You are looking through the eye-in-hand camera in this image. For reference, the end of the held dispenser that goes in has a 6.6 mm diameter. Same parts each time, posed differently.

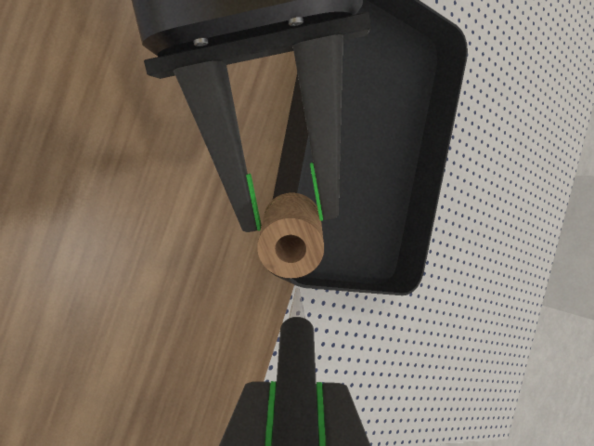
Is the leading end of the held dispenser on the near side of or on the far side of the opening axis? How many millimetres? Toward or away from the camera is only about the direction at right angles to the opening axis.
Far side, 8.5 mm
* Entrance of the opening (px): (290, 249)
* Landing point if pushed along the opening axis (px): (297, 268)
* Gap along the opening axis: 14.7 mm

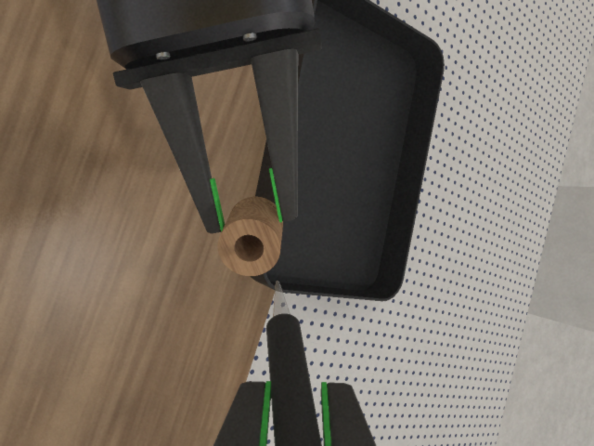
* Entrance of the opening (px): (249, 248)
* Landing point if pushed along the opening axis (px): (280, 252)
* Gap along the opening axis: 24.1 mm

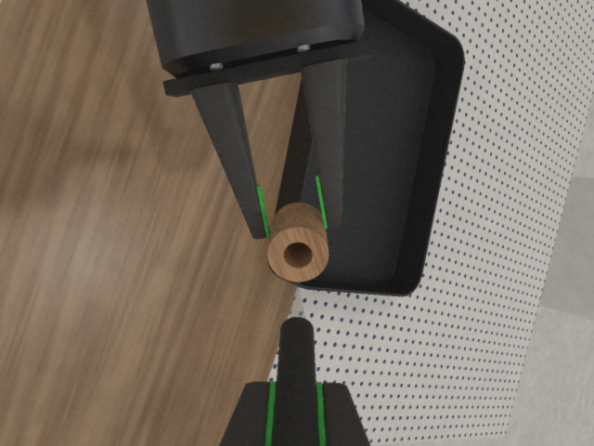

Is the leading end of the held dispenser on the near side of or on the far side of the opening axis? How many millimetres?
0.0 mm
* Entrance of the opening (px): (298, 255)
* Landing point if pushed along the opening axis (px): (298, 255)
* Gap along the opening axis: 26.0 mm

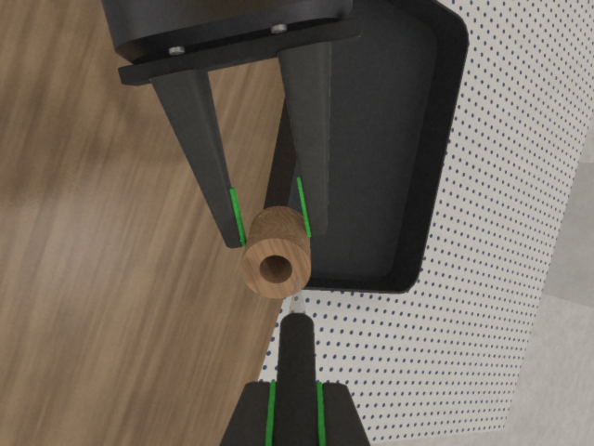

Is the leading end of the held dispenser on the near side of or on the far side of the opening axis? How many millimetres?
Far side, 0.7 mm
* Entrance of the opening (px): (275, 269)
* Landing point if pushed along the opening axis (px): (297, 272)
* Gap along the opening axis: 4.8 mm
